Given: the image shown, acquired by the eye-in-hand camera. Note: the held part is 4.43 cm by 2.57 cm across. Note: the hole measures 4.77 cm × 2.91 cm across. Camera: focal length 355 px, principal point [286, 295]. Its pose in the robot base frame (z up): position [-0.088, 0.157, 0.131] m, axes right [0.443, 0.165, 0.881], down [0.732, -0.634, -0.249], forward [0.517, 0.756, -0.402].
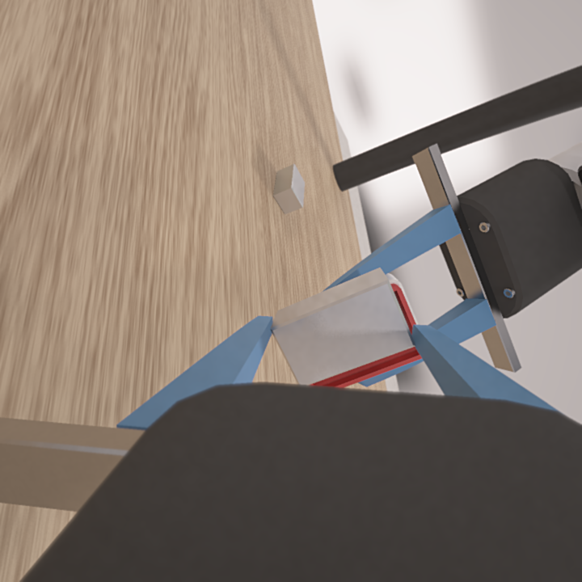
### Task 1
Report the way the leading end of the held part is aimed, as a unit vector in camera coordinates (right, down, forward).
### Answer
[0.12, -0.27, 0.96]
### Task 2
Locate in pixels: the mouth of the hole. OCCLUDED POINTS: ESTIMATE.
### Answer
[355, 344]
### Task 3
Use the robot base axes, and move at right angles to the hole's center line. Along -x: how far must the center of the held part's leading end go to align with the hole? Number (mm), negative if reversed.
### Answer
-12.7
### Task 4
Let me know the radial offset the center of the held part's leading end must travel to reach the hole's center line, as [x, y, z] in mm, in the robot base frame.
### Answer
[12.7, -4.9, 2.3]
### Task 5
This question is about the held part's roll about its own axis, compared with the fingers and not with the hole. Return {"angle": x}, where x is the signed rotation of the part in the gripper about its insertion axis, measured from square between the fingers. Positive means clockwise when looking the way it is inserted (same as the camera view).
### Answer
{"angle": -27}
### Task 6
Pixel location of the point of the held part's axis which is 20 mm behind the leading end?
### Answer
[341, 335]
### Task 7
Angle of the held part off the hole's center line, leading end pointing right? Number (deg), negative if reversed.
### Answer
+1
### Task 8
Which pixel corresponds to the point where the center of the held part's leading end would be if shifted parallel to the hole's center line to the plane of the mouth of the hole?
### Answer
[339, 316]
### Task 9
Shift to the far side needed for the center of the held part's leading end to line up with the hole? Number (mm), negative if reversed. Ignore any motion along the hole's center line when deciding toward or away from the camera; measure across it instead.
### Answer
+13.2
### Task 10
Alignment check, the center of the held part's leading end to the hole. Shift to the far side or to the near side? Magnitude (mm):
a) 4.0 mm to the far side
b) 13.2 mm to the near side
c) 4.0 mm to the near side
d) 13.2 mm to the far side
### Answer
d
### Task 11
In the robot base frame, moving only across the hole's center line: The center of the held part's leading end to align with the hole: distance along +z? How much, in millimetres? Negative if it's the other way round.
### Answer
+2.3
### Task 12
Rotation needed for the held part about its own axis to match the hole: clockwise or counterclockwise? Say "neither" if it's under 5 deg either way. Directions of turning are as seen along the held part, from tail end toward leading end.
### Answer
neither
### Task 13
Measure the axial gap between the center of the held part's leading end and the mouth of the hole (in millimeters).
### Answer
1.3 mm
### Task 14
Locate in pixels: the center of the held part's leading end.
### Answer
[339, 316]
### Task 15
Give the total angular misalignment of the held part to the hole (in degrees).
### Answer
3 deg
